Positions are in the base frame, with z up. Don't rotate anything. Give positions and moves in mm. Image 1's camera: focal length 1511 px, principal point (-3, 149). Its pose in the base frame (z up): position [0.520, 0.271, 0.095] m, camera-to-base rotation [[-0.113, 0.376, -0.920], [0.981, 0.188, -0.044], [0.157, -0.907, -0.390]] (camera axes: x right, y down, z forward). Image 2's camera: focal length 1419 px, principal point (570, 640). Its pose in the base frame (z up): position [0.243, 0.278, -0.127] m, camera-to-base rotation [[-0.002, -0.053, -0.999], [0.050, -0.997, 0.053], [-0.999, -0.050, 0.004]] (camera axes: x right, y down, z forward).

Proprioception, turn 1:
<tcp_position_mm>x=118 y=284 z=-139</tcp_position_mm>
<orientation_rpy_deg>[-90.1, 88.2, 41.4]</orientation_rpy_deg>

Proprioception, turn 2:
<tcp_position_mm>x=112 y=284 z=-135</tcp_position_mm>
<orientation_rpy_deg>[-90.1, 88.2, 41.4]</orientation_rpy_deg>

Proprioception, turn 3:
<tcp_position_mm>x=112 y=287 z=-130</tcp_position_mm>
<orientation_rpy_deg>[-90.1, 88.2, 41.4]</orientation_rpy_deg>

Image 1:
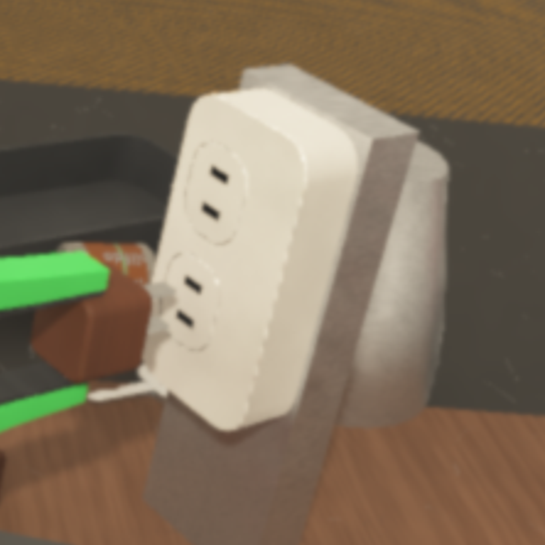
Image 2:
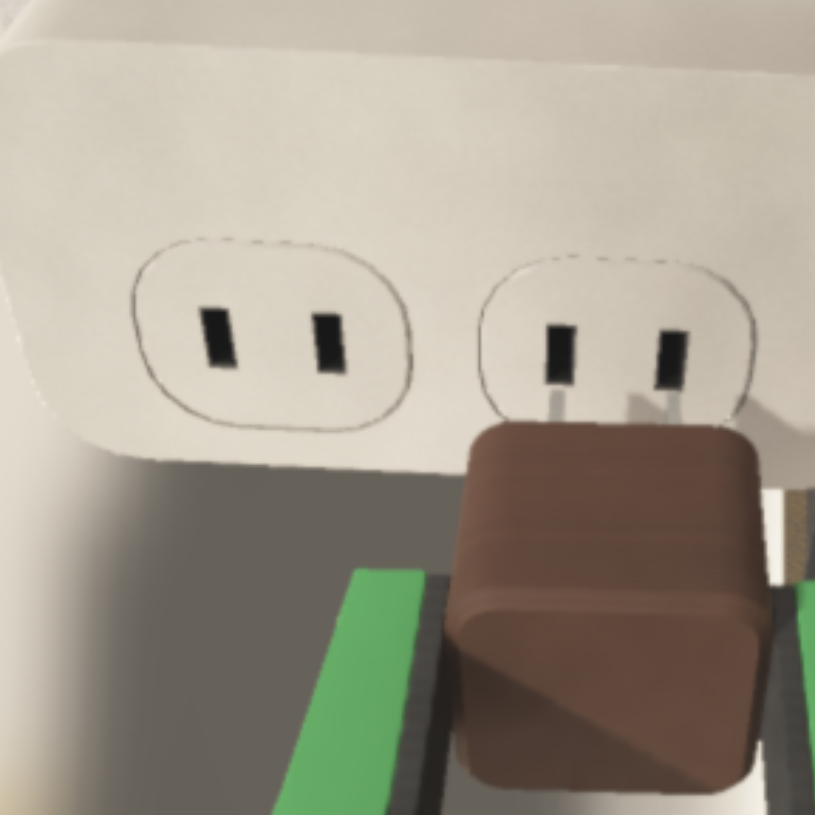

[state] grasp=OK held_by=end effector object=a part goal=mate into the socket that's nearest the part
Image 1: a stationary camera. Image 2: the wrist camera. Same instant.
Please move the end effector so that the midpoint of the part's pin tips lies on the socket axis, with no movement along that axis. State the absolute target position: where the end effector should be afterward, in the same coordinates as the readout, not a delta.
x=113 y=288 z=-130
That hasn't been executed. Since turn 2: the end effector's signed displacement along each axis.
x=0 y=3 z=5
